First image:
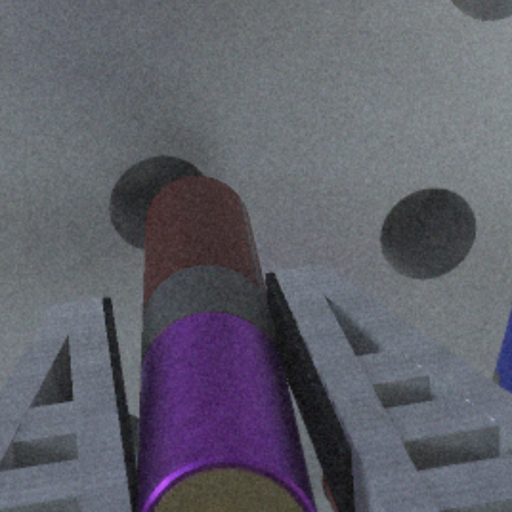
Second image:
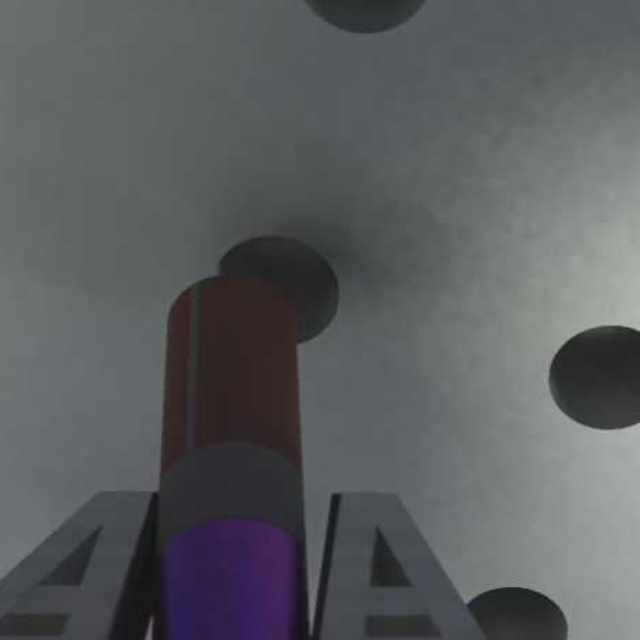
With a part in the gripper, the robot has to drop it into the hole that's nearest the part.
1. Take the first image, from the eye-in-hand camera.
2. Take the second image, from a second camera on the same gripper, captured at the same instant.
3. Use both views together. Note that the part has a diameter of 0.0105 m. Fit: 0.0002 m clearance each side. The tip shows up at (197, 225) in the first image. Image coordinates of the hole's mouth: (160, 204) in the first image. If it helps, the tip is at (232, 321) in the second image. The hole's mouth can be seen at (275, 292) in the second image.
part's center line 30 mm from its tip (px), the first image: (214, 402)
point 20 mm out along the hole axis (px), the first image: (197, 326)
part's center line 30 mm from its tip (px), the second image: (231, 596)
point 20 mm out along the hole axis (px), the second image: (241, 423)
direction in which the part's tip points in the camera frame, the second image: [-0.14, -0.60, 0.79]
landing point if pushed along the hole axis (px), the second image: (240, 291)
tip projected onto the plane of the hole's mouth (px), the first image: (188, 200)
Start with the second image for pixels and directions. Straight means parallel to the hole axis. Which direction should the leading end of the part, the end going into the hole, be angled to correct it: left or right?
right
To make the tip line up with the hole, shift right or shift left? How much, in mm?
right, 2.8 mm
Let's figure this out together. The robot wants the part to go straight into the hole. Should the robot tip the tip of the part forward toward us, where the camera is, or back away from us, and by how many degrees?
Back away from us, 6.1 degrees.
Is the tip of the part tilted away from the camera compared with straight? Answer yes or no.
no
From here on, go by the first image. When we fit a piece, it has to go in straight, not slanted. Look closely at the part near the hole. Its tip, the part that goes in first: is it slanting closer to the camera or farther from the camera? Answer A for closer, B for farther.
B
